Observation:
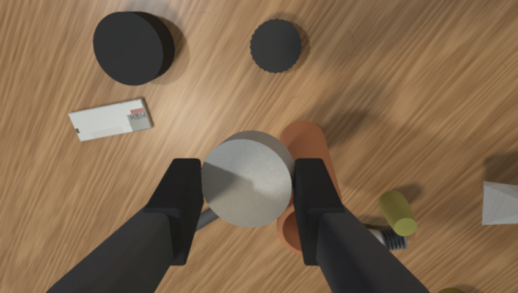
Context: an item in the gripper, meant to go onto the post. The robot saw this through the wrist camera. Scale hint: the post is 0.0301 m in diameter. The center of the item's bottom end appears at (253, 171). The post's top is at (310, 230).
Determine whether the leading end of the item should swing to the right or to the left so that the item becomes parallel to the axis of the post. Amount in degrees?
left, 7.0°

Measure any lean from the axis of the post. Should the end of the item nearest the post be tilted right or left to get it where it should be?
left

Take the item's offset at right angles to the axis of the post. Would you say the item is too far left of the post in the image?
Yes

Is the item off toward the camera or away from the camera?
toward the camera

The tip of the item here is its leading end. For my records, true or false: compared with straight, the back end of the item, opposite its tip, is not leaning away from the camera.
True

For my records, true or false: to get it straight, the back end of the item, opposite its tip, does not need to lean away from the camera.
False
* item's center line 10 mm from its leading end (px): (247, 180)
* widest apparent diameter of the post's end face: 66 px
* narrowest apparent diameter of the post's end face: 54 px
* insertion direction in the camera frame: [0.08, -0.39, 0.92]
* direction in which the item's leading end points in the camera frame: [0.21, -0.26, 0.94]
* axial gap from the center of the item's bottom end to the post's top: 3.0 mm
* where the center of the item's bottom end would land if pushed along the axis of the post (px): (254, 168)
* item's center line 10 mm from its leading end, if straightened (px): (250, 183)
